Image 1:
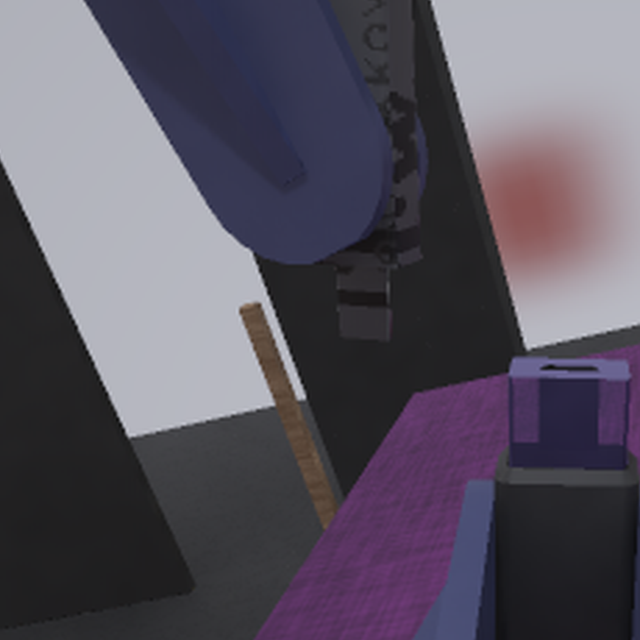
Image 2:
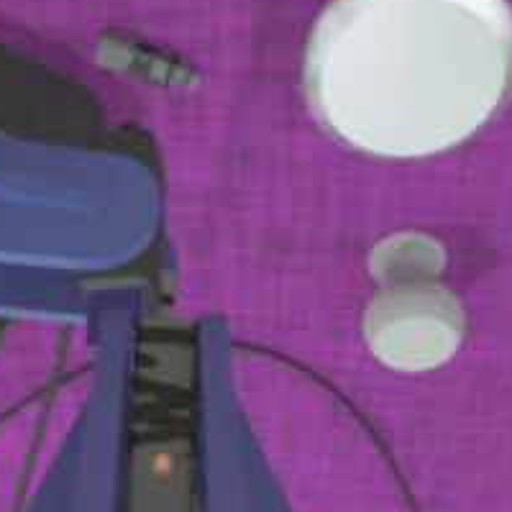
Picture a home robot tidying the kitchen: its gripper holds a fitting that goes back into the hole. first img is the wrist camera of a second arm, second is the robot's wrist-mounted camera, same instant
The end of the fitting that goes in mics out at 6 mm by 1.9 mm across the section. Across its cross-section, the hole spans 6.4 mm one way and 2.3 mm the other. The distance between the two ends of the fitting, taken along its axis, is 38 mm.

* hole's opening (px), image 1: [569, 368]
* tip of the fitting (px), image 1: [368, 337]
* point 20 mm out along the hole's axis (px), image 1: [574, 166]
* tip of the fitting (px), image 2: [167, 281]
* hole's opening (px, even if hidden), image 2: [119, 362]
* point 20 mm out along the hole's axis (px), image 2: [114, 482]
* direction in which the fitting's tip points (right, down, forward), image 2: [0.02, -0.89, 0.45]
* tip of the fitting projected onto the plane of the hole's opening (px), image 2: [167, 280]
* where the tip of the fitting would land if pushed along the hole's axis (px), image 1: [368, 338]
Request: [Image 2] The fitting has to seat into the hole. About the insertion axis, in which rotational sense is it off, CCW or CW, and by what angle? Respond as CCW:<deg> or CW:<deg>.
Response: CW:13
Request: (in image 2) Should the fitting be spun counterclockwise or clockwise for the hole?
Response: Counterclockwise
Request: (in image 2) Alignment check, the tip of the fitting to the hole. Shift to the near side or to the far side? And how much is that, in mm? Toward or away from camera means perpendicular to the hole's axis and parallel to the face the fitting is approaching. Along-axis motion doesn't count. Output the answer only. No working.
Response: 25 mm to the far side
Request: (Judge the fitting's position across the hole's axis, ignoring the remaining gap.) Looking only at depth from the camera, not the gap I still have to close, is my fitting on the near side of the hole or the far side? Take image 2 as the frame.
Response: It's on the near side.
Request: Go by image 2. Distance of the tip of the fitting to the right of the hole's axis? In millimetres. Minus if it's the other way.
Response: 6
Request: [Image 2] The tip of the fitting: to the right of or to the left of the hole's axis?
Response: right
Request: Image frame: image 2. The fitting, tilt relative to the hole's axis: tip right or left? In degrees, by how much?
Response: 1° right
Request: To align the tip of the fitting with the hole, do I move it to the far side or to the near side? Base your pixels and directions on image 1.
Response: near side
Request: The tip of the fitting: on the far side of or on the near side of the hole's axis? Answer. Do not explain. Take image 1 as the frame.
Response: far side
